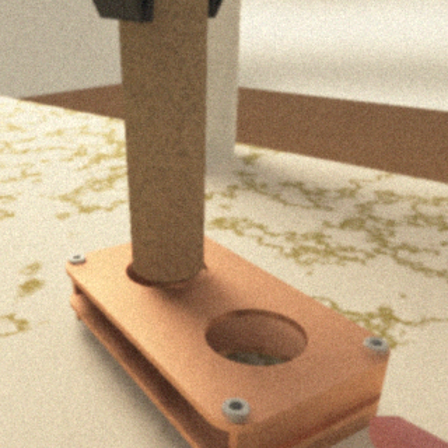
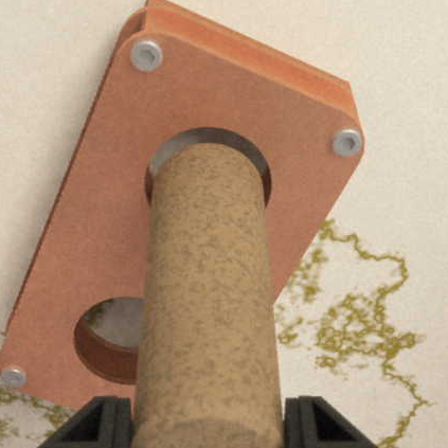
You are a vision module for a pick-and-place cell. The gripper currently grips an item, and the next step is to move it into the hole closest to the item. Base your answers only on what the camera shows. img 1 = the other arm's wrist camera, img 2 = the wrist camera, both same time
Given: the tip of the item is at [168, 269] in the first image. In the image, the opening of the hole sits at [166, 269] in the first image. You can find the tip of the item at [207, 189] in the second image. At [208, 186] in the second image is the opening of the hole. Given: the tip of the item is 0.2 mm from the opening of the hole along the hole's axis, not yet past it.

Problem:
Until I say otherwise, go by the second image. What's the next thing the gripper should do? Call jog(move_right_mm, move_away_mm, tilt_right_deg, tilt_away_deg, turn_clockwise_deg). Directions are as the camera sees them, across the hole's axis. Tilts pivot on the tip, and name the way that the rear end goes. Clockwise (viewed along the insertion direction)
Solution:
jog(0.0, -0.7, 0, 0, 0)
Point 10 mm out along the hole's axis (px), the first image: [166, 243]
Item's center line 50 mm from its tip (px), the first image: [165, 124]
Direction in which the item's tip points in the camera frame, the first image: [0.01, 0.87, 0.48]
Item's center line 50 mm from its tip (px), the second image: [207, 321]
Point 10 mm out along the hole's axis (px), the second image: [208, 209]
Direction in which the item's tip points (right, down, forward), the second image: [0.00, -0.66, 0.75]
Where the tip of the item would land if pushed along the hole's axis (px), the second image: [207, 189]
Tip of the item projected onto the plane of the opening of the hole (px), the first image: [168, 269]
